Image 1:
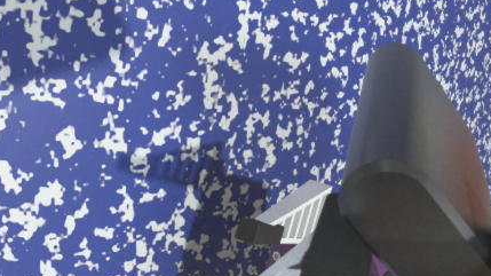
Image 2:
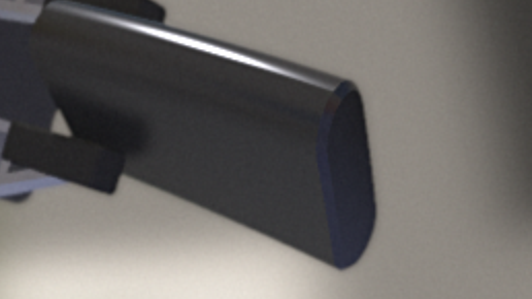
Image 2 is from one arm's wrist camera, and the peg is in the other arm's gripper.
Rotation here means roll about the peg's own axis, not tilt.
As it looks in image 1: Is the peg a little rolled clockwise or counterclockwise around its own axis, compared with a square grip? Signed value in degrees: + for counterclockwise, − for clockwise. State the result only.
32
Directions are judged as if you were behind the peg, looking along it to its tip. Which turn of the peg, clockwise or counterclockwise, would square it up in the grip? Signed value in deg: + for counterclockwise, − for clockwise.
-32
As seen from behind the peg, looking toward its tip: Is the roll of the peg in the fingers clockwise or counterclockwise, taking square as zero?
Counterclockwise
